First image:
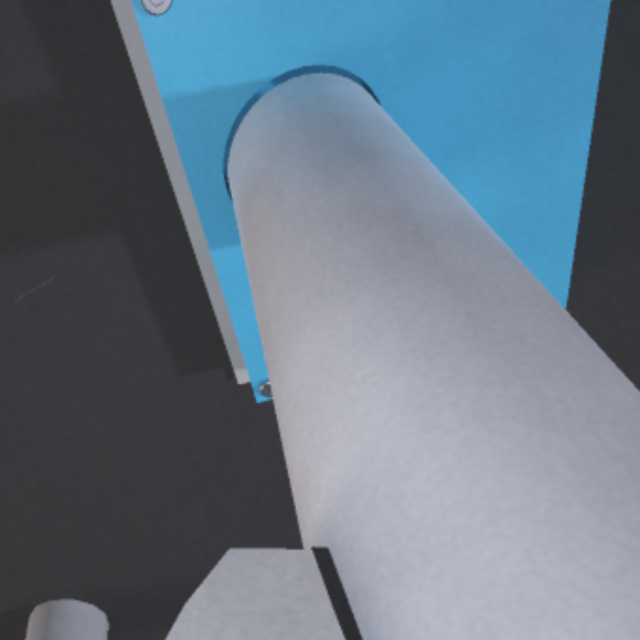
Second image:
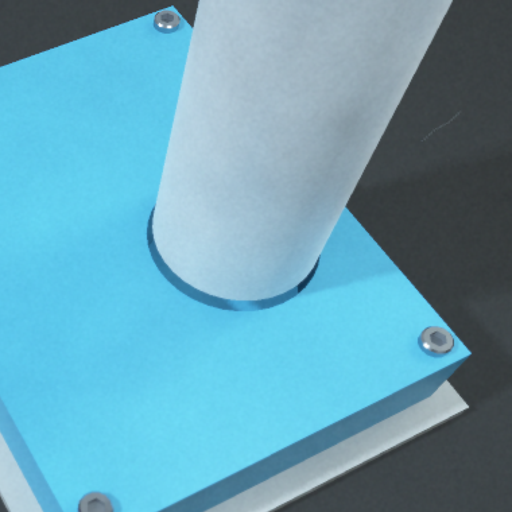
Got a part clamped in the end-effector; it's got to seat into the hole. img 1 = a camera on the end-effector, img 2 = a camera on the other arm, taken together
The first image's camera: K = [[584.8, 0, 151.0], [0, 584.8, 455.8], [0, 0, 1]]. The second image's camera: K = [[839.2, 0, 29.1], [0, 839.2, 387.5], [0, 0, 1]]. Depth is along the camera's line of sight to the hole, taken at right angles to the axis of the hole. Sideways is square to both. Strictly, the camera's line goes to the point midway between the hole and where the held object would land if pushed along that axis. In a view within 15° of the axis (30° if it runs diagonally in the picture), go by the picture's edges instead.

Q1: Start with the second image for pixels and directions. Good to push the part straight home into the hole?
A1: Yes. It's lined up and straight, so guide it straight in.
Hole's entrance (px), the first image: (303, 159)
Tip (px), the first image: (305, 163)
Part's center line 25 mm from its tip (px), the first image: (325, 204)
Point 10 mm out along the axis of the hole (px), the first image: (310, 173)
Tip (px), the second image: (235, 230)
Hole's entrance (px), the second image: (233, 238)
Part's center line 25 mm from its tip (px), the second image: (264, 152)
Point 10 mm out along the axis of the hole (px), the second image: (243, 209)
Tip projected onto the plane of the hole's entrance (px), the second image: (233, 238)
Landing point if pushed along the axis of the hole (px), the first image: (303, 159)

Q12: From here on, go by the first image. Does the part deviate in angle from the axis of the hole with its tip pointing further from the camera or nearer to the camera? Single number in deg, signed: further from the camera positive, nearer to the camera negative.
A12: 0
